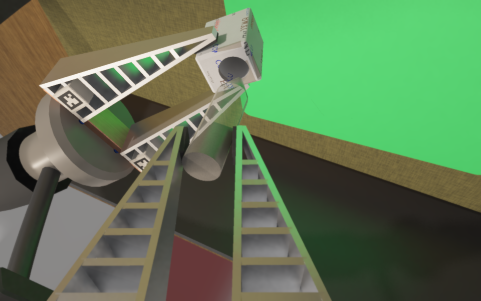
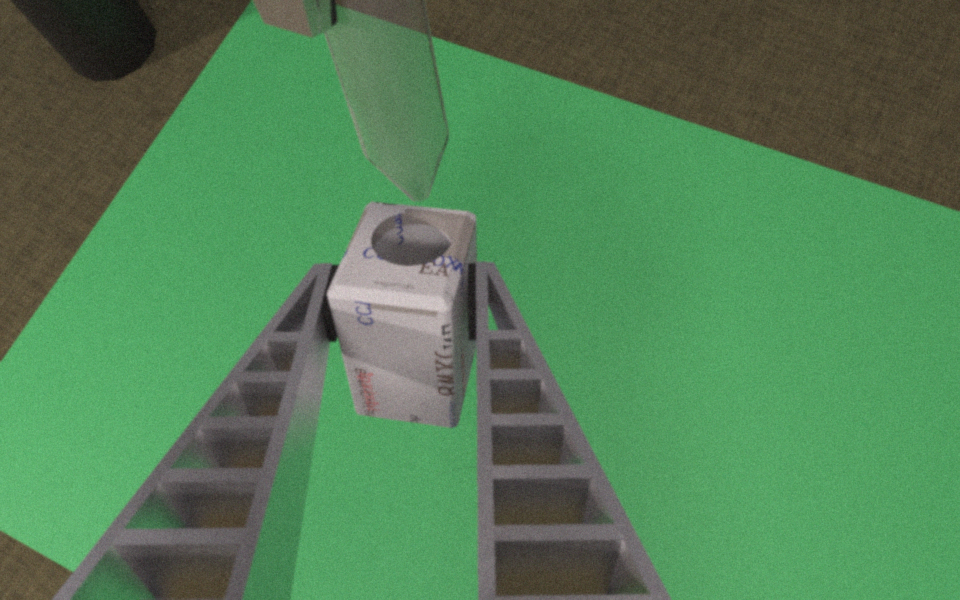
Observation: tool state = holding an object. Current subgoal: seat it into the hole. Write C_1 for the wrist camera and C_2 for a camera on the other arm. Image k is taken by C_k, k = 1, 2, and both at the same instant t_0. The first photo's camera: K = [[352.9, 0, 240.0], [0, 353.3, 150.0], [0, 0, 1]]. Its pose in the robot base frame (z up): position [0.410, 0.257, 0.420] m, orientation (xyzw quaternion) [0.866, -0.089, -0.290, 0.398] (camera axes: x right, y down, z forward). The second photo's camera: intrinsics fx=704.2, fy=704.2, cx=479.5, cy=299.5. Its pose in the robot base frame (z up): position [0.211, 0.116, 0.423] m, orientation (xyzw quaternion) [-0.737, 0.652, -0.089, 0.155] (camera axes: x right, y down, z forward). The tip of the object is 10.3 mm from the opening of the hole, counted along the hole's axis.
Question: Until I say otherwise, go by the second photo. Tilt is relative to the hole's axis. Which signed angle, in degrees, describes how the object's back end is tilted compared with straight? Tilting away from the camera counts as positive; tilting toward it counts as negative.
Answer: -7°
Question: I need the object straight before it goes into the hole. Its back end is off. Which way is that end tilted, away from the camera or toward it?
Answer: Toward the camera.
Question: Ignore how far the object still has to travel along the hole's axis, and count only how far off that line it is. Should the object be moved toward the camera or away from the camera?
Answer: toward the camera
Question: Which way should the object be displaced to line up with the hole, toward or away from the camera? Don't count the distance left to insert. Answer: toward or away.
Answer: toward
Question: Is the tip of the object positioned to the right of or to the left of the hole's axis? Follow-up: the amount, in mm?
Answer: 2.8 mm right
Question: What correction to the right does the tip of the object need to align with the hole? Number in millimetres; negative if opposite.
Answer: -2.8
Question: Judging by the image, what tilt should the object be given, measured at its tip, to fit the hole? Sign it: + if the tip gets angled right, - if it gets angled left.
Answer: -7°
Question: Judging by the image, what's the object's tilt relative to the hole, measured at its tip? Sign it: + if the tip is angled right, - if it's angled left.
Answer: 7°
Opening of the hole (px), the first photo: (233, 70)
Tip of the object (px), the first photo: (239, 80)
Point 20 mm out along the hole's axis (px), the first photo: (230, 89)
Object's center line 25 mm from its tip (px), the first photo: (228, 105)
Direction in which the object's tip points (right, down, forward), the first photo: [0.24, -0.68, 0.69]
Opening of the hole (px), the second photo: (411, 237)
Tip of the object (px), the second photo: (419, 194)
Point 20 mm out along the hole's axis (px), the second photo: (404, 168)
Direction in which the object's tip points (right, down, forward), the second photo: [0.11, 0.58, 0.81]
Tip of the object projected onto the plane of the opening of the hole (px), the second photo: (422, 228)
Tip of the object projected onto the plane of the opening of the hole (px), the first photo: (240, 71)
